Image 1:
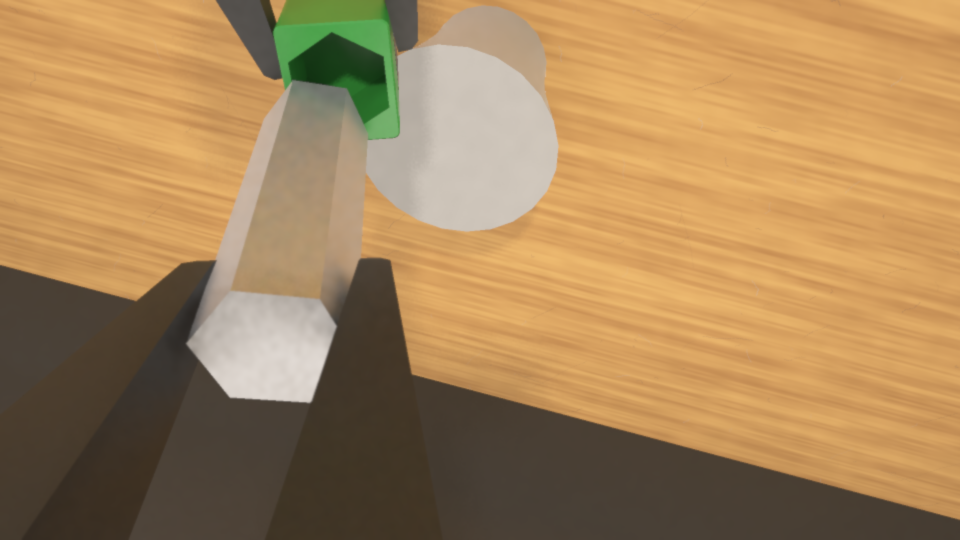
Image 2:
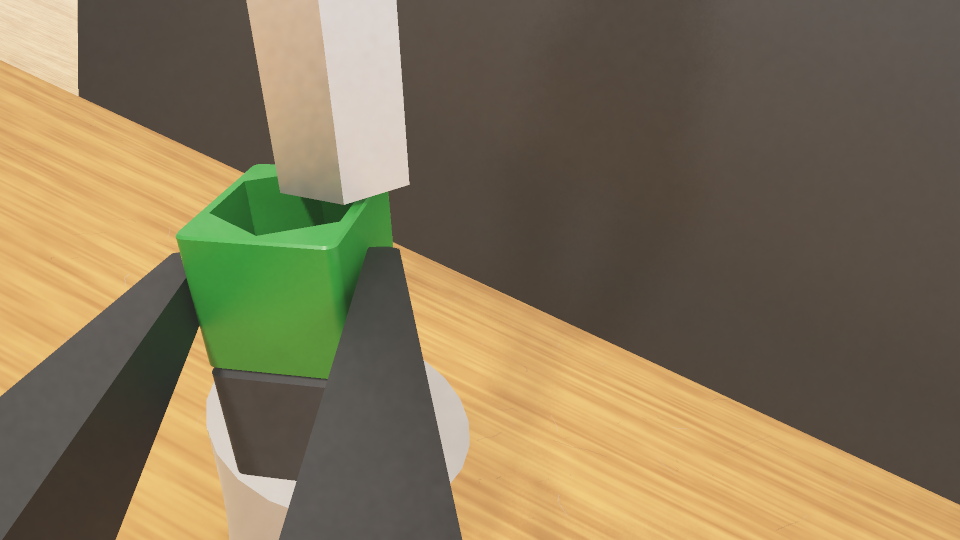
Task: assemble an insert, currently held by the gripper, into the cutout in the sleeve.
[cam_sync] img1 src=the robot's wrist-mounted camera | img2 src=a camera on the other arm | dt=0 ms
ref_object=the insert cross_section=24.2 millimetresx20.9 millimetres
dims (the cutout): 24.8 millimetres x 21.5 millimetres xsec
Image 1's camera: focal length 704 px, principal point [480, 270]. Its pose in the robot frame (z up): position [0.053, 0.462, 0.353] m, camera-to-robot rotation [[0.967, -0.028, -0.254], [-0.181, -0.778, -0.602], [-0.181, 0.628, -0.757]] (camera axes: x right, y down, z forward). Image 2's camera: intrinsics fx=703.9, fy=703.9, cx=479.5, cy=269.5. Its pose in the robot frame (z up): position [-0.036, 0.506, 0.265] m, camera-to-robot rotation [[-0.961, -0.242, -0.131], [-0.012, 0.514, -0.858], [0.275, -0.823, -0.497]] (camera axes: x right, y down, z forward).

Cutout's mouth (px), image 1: [340, 85]
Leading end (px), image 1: [316, 126]
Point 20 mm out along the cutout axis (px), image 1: [334, 122]
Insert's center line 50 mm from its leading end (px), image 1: [293, 243]
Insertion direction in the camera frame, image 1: [-0.11, -0.59, 0.80]
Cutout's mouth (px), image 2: [289, 200]
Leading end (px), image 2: [346, 173]
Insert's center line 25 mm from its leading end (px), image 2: [328, 22]
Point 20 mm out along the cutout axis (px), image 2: [268, 77]
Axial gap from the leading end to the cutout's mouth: 1.1 mm
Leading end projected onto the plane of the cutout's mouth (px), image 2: [347, 179]
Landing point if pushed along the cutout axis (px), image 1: [317, 124]
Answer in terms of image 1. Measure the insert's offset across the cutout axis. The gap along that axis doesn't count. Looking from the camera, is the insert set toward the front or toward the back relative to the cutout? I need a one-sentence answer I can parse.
It is set toward the back.
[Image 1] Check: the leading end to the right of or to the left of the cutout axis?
Left
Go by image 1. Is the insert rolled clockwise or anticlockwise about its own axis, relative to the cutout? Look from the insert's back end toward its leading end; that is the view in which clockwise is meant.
Anticlockwise
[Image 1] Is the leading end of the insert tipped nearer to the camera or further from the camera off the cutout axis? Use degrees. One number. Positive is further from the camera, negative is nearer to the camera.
0
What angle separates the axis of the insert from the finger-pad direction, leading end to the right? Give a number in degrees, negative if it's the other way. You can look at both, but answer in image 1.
-7
